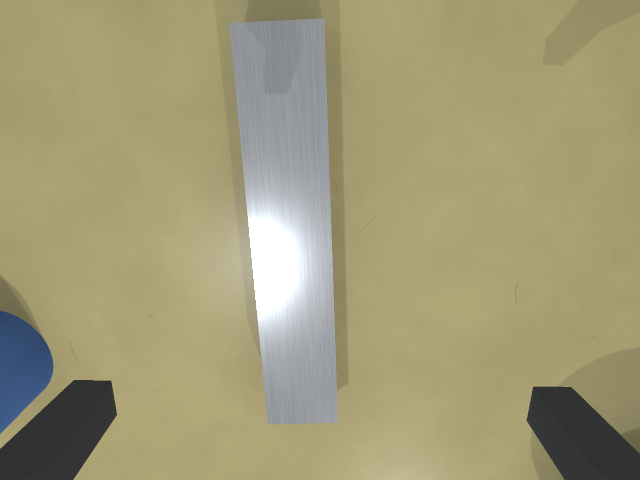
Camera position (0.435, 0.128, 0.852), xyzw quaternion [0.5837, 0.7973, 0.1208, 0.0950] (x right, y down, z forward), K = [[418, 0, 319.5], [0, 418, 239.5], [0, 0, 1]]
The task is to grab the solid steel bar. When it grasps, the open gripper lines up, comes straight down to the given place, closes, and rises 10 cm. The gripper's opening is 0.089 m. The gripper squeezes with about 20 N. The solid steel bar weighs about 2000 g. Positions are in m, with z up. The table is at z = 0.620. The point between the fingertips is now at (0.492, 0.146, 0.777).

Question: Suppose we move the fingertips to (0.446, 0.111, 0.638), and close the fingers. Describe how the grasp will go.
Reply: It swings in the fingers, since they grip too far from its center of mass.

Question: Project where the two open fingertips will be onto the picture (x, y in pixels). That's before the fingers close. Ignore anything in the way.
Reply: (194, 117) and (375, 119)
